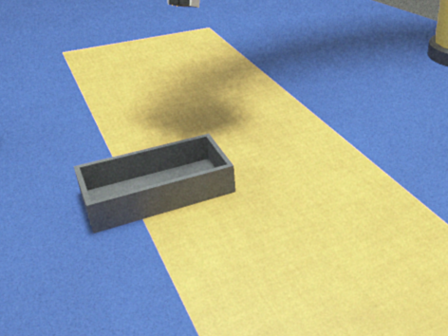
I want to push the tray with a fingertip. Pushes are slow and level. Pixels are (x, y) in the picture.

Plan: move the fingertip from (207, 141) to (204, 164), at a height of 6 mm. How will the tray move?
It slides, and turns clockwise by about 15° (seen from above).
